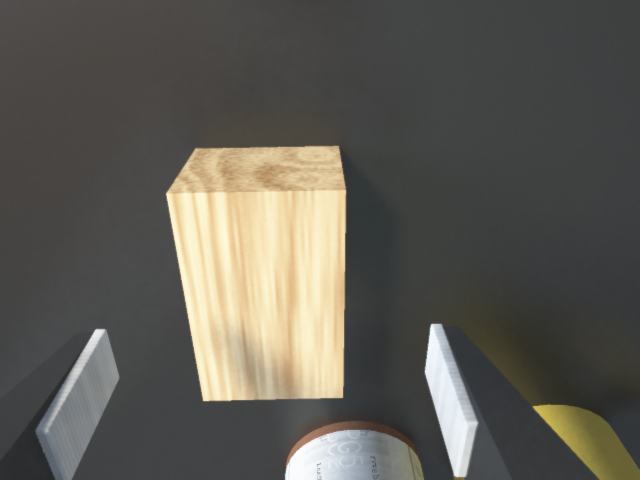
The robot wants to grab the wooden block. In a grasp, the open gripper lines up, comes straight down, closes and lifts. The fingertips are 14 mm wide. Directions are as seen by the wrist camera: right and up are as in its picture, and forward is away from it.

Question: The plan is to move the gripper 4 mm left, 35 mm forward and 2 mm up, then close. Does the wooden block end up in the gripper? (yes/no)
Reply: no
